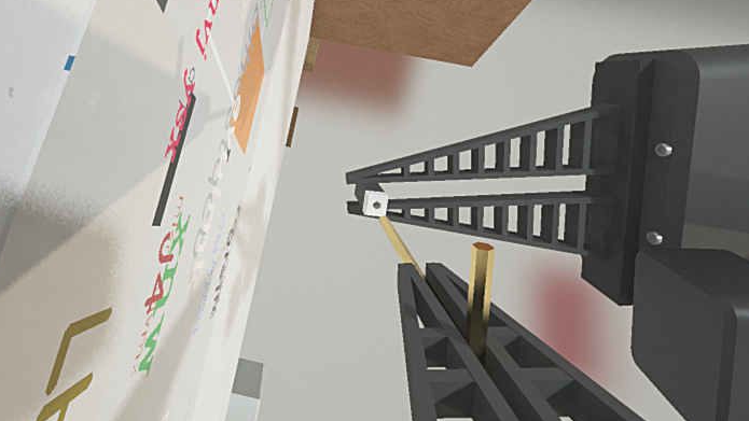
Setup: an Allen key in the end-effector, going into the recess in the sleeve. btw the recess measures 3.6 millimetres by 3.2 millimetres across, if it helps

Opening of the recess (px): (376, 205)
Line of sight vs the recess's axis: 23 degrees
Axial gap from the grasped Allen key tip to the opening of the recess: 15.5 mm
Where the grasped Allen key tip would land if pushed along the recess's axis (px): (374, 204)
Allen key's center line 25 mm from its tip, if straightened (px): (403, 252)

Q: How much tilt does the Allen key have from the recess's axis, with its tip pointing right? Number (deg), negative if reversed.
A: 0

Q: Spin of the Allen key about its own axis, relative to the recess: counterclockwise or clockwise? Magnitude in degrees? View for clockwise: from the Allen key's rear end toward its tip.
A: Hard to tell from this view: somewhere between 8 degrees clockwise and 23 degrees counterclockwise. I'd look again from closer, or from another side.
